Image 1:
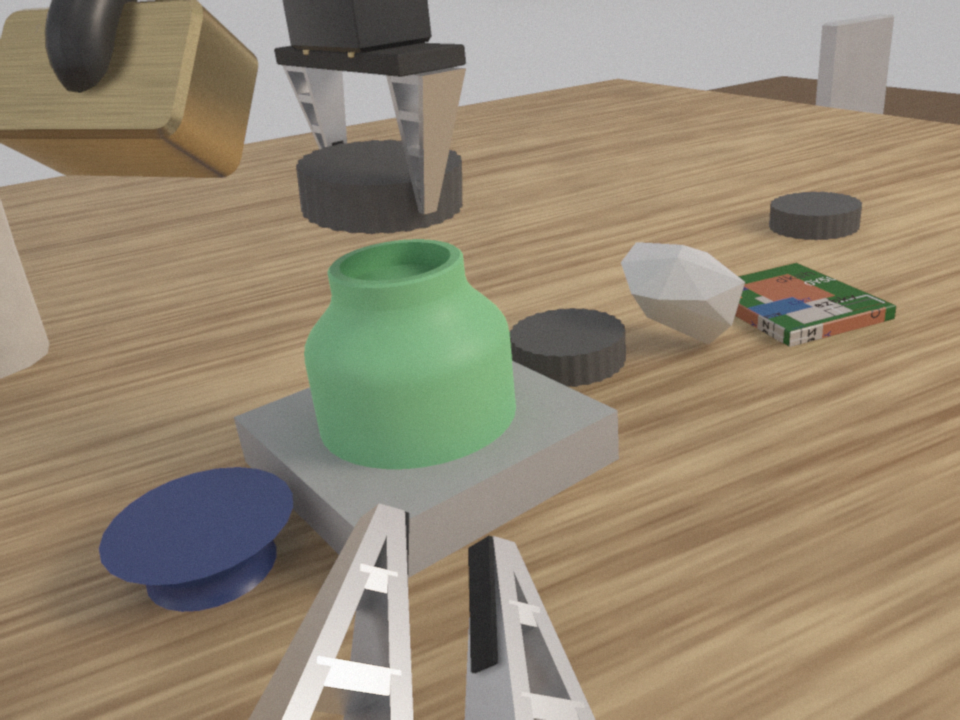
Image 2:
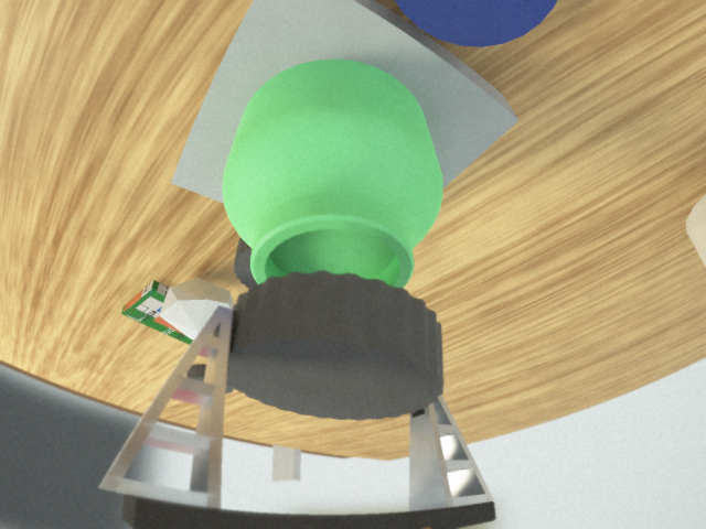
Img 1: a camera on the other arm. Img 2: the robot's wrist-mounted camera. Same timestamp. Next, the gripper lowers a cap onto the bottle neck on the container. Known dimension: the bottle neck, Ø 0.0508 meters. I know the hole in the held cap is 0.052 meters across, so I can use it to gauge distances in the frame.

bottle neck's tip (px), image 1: (395, 260)
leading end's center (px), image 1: (382, 205)
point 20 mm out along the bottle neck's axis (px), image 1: (387, 207)
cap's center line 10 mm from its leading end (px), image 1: (380, 178)
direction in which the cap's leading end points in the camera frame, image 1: [0.00, 0.87, 0.49]
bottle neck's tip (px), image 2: (332, 274)
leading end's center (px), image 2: (335, 333)
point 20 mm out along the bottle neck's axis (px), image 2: (332, 332)
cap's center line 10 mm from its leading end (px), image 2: (332, 367)
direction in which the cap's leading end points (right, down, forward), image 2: [0.07, -0.79, 0.61]
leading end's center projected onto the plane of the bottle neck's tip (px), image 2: (335, 271)
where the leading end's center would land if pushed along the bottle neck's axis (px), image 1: (391, 261)
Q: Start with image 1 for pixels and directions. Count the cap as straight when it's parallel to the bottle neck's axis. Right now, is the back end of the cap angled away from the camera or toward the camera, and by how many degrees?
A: Toward the camera, 3.8 degrees
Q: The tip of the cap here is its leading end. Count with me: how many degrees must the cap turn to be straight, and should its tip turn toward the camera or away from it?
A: 3.8 degrees, toward the camera.
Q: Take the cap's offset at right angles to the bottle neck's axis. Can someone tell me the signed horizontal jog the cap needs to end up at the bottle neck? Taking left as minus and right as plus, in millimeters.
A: +1.5 mm
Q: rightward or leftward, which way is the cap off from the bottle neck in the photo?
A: leftward
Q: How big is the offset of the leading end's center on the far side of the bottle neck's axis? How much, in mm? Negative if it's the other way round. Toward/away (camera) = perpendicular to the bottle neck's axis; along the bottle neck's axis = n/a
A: -0.8
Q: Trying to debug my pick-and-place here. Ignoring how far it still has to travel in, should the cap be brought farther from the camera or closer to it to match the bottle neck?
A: Farther
